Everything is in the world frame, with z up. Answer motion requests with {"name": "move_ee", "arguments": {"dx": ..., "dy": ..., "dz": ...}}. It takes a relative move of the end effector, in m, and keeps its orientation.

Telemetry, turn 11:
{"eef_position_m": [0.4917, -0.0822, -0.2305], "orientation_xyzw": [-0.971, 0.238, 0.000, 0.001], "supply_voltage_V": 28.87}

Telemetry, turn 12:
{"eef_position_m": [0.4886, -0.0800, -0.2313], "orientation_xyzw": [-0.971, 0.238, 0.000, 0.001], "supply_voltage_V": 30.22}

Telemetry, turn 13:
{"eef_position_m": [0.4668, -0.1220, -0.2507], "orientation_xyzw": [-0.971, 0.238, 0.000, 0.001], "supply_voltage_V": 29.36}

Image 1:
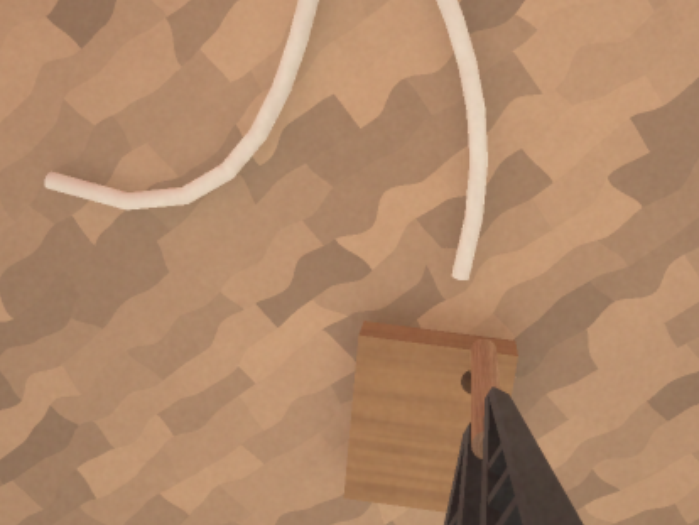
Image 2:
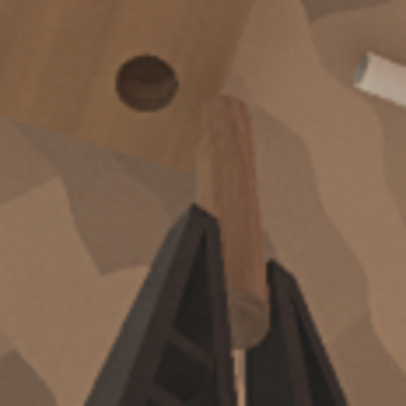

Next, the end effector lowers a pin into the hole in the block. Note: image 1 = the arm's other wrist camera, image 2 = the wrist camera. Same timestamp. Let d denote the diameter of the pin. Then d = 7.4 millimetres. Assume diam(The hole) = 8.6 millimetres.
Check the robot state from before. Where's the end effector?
[0.4668, -0.1220, -0.2507]
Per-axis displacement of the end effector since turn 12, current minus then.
[-0.0218, -0.0420, -0.0194]
